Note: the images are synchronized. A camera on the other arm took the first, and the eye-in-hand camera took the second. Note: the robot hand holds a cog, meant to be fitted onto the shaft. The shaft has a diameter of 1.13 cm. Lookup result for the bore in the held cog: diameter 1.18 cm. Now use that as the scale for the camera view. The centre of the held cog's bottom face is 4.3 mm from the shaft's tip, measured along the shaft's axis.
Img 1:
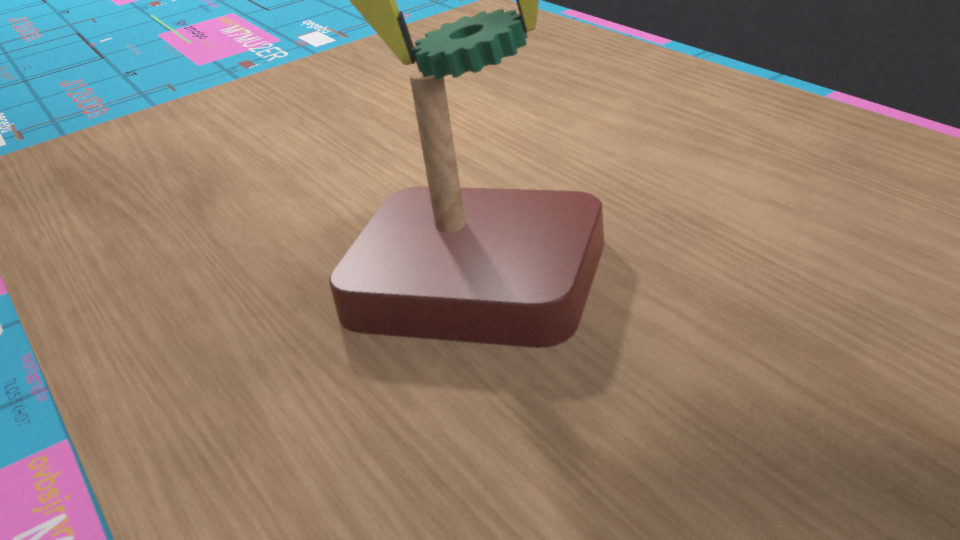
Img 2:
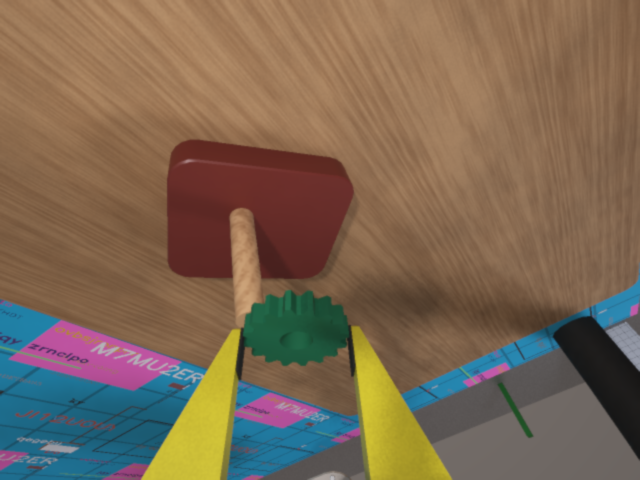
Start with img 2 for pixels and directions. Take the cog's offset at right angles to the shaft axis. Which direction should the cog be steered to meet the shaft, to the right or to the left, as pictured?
It should be steered to the left.
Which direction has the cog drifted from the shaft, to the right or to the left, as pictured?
It has drifted to the right.
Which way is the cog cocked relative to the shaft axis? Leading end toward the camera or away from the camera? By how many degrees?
away, 1°
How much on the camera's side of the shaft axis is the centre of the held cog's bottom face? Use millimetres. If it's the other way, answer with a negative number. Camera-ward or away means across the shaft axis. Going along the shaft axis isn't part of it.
1
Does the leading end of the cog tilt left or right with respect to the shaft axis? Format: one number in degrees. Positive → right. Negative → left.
10
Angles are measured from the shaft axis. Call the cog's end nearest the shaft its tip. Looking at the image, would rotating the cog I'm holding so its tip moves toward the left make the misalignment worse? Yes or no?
No
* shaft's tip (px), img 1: (426, 72)
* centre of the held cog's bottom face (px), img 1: (473, 54)
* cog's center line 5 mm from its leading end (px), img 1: (468, 40)
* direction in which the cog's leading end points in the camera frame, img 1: [0.28, 0.82, 0.50]
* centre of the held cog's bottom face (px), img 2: (296, 321)
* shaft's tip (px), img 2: (250, 320)
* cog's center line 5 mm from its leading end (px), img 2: (296, 333)
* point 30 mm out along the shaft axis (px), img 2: (258, 401)
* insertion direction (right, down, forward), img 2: [-0.21, -0.69, 0.69]
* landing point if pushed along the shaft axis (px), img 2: (294, 311)
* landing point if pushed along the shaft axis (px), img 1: (474, 66)
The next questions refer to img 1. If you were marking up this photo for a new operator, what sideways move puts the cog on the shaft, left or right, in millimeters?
Left, 16 mm
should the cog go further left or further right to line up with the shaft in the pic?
further left
